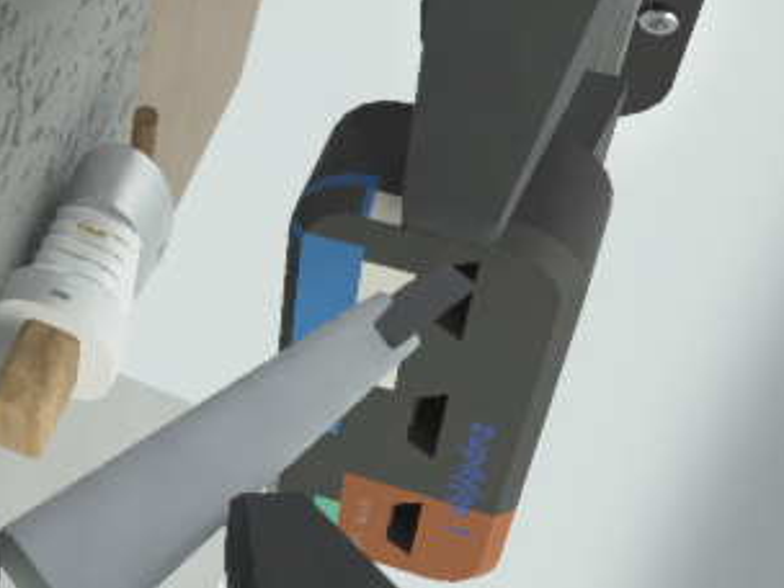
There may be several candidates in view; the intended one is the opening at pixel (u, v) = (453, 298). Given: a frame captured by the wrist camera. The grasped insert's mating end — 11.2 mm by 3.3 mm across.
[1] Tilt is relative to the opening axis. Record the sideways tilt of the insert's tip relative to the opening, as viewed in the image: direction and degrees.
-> Right, 28°

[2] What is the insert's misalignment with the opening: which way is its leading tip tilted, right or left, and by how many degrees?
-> Right, 28 degrees

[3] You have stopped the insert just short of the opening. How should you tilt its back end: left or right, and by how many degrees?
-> Right, 28°

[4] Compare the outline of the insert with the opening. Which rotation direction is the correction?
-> Counterclockwise

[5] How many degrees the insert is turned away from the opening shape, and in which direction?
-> 31° clockwise

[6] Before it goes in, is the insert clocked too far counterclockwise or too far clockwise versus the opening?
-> clockwise

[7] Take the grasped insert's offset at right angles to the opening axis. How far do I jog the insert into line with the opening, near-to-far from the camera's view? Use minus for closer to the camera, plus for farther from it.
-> +12.1 mm

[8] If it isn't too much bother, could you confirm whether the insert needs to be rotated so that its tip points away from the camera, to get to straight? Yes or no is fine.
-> Yes
